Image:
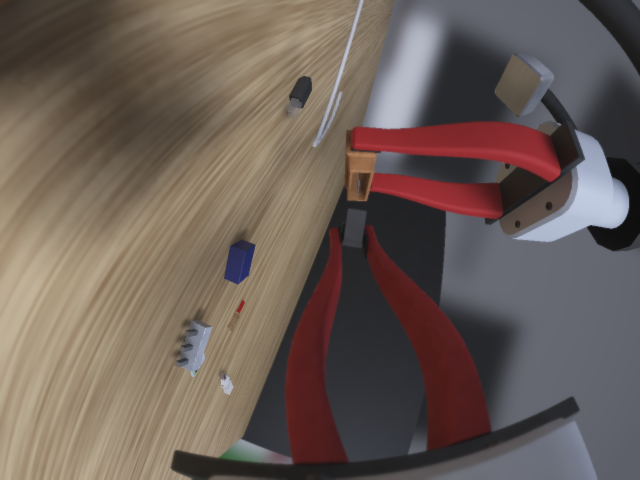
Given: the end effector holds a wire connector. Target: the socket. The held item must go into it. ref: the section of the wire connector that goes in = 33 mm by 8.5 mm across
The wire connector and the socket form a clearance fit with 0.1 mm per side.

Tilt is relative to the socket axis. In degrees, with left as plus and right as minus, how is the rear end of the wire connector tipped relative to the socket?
+8°
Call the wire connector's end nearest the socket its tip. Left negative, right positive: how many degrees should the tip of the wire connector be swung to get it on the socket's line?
-8°
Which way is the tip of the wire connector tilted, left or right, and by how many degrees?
Right, 8 degrees
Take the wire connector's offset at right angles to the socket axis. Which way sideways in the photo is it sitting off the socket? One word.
left
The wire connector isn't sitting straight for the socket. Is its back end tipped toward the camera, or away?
Away
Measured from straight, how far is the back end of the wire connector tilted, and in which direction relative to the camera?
19°, away from the camera
